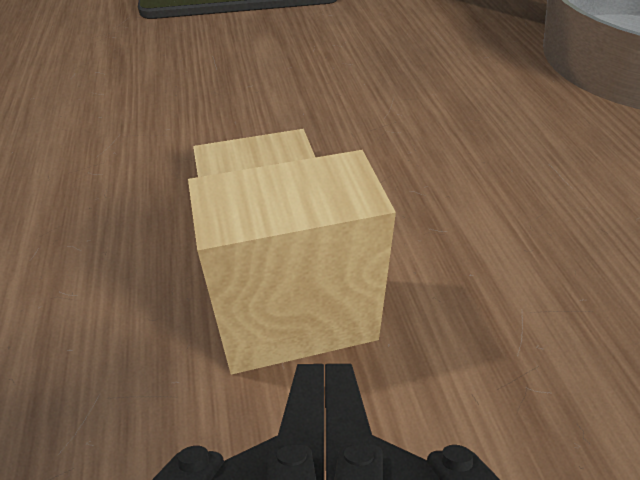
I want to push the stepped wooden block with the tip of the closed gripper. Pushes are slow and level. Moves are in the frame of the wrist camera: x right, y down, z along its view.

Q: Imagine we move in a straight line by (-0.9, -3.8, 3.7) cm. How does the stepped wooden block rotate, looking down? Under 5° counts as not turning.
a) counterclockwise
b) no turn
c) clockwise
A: b

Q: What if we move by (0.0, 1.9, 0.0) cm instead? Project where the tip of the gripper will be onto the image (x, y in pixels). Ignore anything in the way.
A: (324, 470)

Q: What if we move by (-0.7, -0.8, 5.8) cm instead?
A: (303, 316)

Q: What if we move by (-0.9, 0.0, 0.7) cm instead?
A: (286, 379)

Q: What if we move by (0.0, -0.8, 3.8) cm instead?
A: (323, 323)
